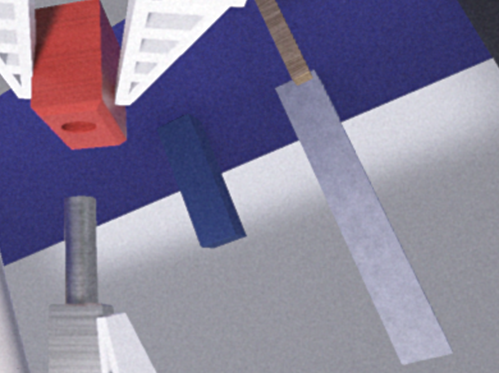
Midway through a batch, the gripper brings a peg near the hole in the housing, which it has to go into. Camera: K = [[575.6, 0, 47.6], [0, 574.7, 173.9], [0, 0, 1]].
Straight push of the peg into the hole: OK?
Yes. It's lined up and straight, so push it straight in.
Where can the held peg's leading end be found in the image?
(80, 199)
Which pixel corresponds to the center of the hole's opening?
(78, 127)
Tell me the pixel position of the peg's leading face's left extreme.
(64, 199)
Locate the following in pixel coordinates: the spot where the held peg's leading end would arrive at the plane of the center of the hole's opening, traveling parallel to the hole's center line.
(78, 127)
